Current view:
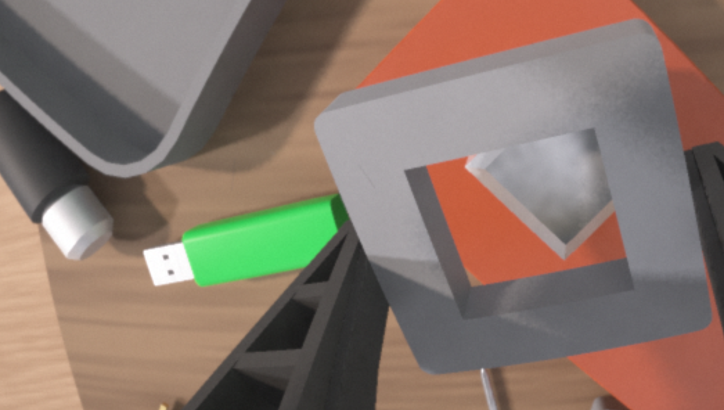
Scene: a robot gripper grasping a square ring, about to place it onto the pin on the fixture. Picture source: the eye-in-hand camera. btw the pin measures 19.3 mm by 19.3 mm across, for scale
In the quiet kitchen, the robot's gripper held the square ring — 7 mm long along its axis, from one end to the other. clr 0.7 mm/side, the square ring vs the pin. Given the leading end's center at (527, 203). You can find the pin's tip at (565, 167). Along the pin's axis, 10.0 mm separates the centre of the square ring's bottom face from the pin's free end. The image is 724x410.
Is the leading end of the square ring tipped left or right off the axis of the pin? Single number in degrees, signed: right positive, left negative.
6.3

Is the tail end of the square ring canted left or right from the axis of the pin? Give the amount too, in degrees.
6.3° left

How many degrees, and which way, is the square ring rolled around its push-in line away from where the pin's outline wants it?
30.3° clockwise.

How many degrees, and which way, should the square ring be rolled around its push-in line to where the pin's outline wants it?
30.3° counterclockwise.

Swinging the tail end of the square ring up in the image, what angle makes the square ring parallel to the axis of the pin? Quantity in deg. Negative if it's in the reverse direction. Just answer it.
16.5

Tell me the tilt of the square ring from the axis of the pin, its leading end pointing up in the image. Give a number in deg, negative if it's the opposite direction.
16.5

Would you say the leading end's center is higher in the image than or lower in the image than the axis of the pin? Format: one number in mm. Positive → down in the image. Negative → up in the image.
2.6

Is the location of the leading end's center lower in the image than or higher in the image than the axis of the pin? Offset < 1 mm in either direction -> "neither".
Lower
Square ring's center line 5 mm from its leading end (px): (524, 224)
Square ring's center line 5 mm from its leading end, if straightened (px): (529, 212)
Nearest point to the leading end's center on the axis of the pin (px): (574, 181)
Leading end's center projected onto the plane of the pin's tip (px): (524, 187)
